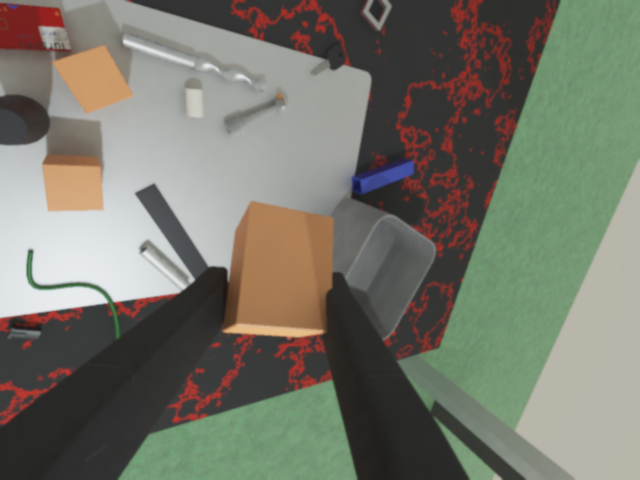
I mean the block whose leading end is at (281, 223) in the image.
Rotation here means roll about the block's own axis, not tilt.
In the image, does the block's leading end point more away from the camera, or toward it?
Away

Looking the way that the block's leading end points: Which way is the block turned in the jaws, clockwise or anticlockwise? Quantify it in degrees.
20 degrees clockwise
